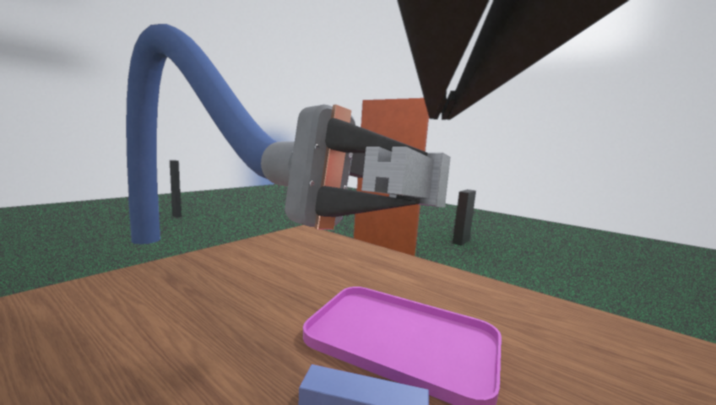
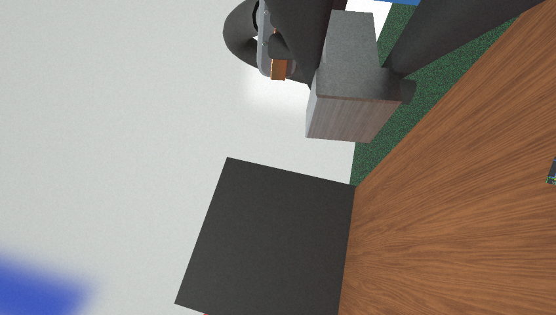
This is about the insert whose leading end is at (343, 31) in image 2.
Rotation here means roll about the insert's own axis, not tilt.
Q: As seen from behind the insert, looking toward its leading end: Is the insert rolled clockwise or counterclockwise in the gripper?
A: clockwise

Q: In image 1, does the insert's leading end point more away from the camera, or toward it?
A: toward

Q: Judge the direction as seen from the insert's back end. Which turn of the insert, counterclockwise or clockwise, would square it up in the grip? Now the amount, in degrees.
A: counterclockwise, 3°

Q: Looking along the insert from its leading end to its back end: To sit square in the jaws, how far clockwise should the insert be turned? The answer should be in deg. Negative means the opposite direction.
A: 3
